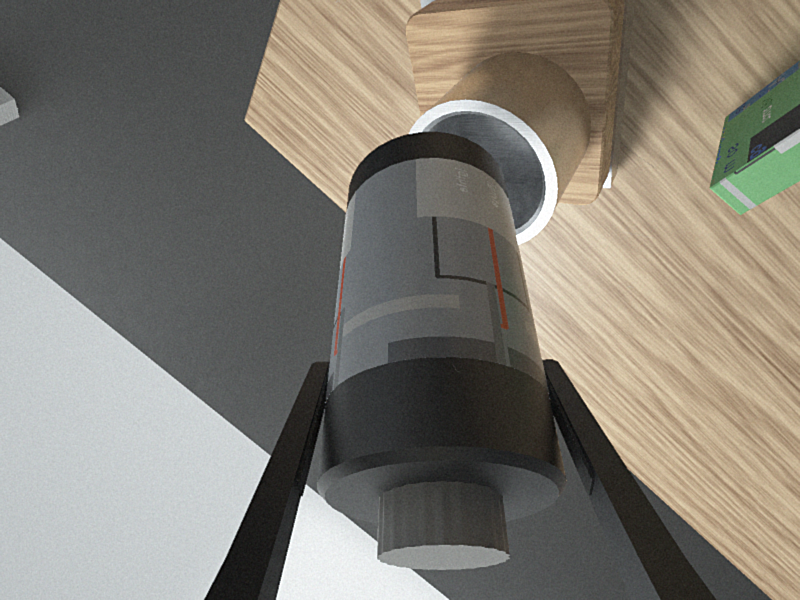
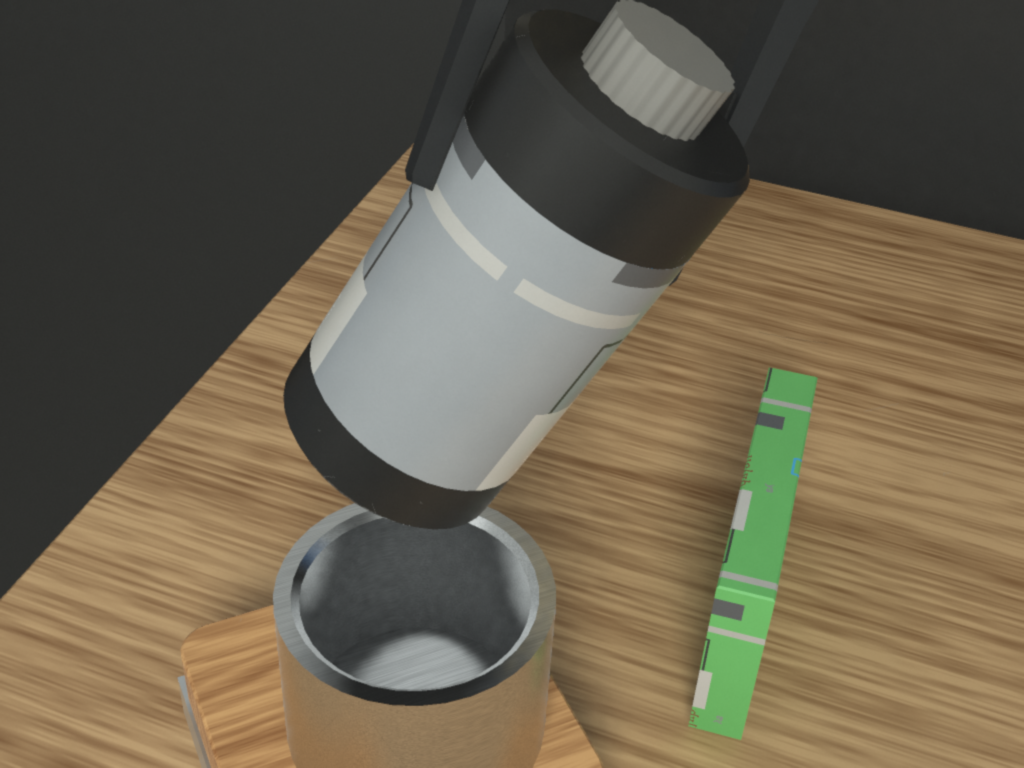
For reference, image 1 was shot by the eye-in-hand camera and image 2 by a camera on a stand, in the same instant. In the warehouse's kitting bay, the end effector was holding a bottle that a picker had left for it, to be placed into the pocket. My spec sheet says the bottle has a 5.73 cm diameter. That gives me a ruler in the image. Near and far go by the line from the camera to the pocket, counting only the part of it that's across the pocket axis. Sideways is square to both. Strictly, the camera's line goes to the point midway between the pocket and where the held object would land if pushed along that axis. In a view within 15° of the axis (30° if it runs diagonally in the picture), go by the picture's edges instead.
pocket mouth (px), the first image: (474, 181)
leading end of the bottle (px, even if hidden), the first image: (426, 197)
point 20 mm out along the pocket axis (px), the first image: (455, 206)
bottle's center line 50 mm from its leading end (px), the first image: (431, 305)
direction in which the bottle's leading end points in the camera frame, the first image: [0.00, -0.79, 0.61]
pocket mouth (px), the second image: (415, 590)
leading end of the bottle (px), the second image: (388, 440)
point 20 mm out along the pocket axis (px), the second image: (415, 535)
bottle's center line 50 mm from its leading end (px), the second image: (495, 293)
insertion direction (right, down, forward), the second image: [-0.04, 0.77, 0.64]
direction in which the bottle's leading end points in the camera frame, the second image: [-0.52, 0.68, 0.52]
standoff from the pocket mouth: 38.3 mm
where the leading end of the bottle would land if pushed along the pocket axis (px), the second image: (390, 550)
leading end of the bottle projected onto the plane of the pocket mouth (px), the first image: (468, 148)

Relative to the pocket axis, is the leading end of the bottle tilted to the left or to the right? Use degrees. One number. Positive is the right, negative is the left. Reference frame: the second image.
-29

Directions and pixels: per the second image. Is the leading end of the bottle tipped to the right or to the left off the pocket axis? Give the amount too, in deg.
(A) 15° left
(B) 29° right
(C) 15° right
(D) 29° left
D

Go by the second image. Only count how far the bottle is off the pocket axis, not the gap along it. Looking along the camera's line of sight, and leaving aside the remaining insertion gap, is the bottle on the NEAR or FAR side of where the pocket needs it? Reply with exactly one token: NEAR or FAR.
FAR
